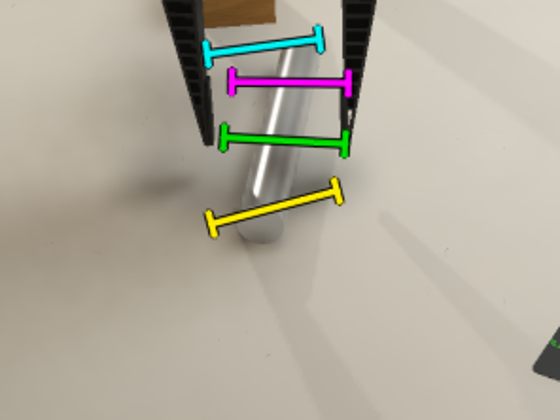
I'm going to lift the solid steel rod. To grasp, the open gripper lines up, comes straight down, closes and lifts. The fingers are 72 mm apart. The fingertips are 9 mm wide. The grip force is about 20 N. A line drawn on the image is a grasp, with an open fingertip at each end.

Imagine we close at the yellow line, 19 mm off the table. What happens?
It slips out of the fingers as they lift.
